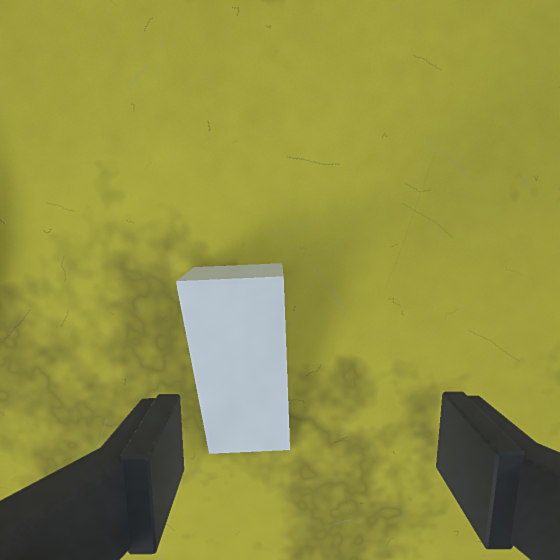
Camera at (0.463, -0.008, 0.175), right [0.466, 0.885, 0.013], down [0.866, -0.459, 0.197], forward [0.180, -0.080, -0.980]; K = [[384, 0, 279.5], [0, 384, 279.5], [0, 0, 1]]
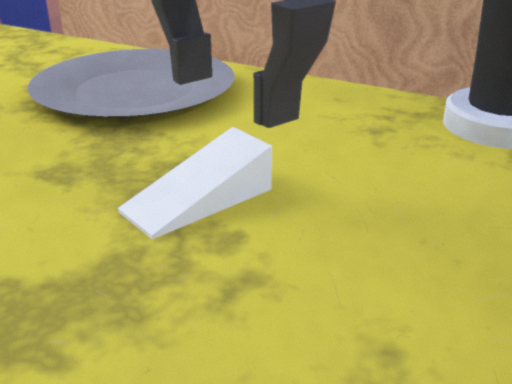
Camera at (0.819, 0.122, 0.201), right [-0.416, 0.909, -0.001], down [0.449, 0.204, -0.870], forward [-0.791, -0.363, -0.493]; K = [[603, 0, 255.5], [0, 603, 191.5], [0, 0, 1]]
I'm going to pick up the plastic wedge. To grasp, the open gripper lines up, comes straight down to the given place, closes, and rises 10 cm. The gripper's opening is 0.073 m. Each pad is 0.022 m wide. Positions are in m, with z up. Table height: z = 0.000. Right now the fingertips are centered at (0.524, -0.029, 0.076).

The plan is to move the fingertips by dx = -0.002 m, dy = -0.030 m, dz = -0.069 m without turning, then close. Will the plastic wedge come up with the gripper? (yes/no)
yes
